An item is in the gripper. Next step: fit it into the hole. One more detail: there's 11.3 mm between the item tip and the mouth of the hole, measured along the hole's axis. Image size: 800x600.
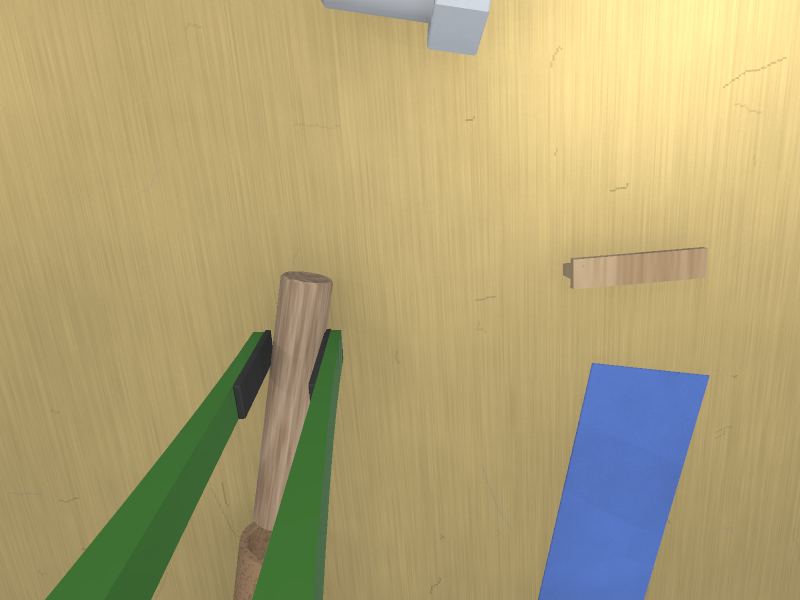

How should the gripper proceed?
It's lined up and straight, so slide it straight in.
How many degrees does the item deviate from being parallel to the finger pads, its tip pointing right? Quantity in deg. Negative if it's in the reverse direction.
-11
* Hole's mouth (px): (273, 539)
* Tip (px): (276, 516)
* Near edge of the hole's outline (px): (271, 558)
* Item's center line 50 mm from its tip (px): (290, 407)
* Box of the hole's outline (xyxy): [248, 522, 298, 558]
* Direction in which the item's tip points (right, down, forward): [-0.17, 0.96, 0.23]
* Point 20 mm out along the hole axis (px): (279, 498)
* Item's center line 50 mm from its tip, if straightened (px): (290, 407)
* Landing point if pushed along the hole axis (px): (273, 539)
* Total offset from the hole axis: 0.1 mm
